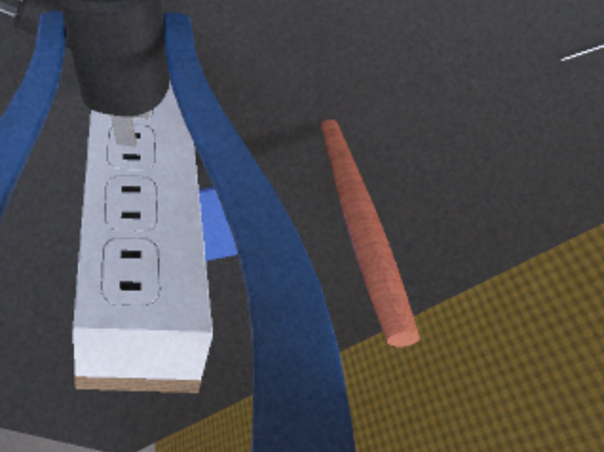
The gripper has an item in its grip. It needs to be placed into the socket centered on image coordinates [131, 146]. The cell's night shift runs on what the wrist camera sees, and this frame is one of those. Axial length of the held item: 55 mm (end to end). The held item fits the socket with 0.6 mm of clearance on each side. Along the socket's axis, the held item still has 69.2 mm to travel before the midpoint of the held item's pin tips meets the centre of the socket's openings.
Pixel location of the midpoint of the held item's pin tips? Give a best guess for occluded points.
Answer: (133, 130)

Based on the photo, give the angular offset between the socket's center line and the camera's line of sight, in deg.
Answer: 40

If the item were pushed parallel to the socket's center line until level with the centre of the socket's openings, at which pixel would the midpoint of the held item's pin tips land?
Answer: (126, 249)

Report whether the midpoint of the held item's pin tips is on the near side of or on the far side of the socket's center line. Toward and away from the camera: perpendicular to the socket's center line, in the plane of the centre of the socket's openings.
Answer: near side

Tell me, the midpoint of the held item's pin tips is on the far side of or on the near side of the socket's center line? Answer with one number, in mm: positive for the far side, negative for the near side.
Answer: -52

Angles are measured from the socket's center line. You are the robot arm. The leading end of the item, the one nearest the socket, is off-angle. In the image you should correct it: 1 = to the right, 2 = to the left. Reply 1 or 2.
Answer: 2

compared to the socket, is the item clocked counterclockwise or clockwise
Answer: clockwise

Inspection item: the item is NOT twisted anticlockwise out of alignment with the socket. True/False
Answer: True

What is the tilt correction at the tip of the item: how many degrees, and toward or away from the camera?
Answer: 4° away from the camera

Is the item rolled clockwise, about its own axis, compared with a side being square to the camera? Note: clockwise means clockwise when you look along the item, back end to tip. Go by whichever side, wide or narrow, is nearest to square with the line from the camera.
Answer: yes

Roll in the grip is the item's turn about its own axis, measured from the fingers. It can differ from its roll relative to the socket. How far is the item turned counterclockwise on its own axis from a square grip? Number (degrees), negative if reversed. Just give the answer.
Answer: -21
